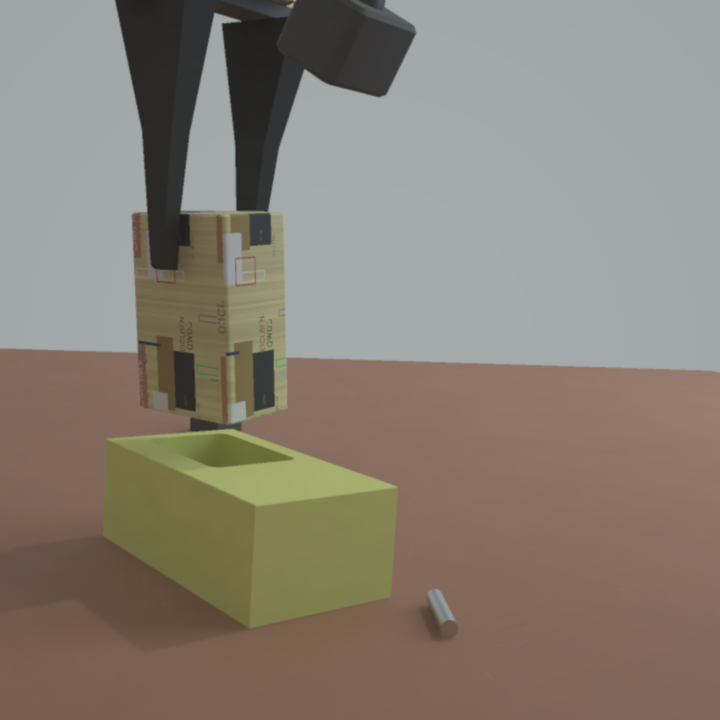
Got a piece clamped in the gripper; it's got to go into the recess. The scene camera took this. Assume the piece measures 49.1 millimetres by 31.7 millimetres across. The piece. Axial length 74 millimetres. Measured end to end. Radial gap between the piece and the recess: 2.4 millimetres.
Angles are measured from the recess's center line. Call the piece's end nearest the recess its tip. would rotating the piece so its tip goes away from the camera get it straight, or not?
no
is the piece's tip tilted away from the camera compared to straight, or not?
yes
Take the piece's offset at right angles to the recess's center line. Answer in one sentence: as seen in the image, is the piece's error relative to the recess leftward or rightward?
Its error is leftward.
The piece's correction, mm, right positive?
3 mm
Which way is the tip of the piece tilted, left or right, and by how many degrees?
Right, 4 degrees
